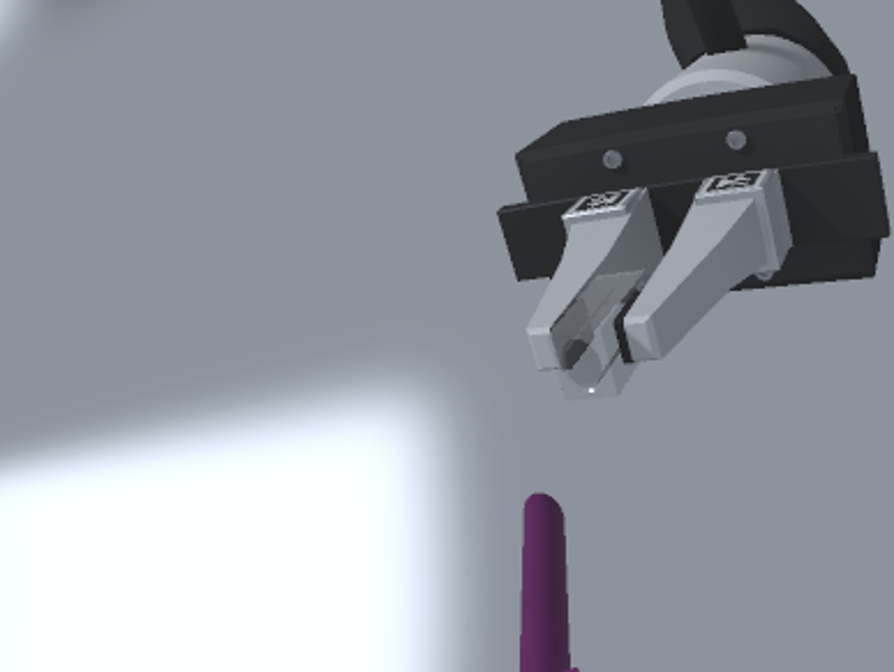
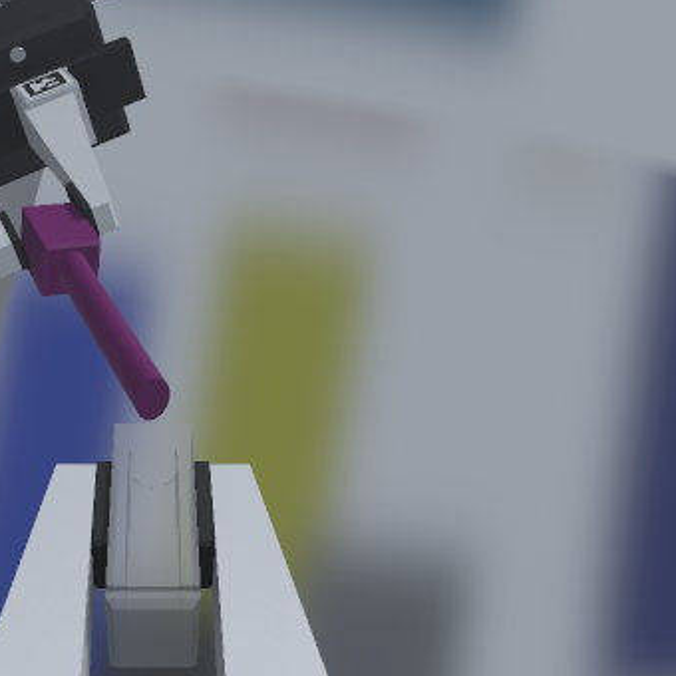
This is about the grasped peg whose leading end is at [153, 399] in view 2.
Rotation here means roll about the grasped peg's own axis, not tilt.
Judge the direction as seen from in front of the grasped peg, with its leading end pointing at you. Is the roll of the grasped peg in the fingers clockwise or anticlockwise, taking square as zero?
clockwise

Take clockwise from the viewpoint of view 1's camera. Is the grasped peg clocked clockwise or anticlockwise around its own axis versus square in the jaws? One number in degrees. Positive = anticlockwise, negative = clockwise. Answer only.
20
